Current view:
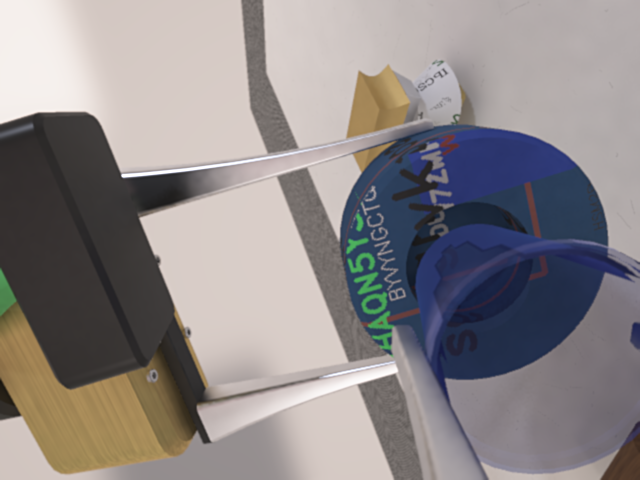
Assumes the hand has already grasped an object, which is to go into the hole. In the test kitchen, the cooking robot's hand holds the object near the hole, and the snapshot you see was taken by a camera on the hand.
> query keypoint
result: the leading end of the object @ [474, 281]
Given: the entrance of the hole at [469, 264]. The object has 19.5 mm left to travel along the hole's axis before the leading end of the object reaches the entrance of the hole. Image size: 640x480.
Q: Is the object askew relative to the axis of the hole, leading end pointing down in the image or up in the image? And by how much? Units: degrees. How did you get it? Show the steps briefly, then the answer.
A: Leading end at [474, 281]
30 mm back along its center line: [525, 336]
If it were straight, that would be at [525, 336]
The difference has a component of 0.0 px down in the image
At about 4.9 px/mm, that's 0.0 / 4.9 = 0.0 mm
Its rear end leans asin(0.0 / 30) = 0° that way
=> 0°
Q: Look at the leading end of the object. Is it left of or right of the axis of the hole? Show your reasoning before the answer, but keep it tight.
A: Leading end at [474, 281], hole at [469, 264]
Gap along the axis ≈ 19.5 mm
Pushed straight in, it lands at [452, 257]
Its miss has a component of 18.1 px left
Scale that way ≈ 3.49 px/mm
Offset = 18.1 / 3.49 = 5.2 mm
=> left
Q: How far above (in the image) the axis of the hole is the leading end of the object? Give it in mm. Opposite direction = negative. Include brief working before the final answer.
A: Leading end at [474, 281], hole at [469, 264]
Gap along the axis ≈ 19.5 mm
Pushed straight in, it lands at [452, 257]
Its miss has a component of 7.7 px up in the image
Scale that way ≈ 3.35 px/mm
Offset = 7.7 / 3.35 = 2.3 mm
=> +2.3
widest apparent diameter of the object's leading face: 120 px
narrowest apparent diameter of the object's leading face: 107 px
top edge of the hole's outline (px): [474, 202]
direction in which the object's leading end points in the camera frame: [-0.02, -0.27, 0.96]
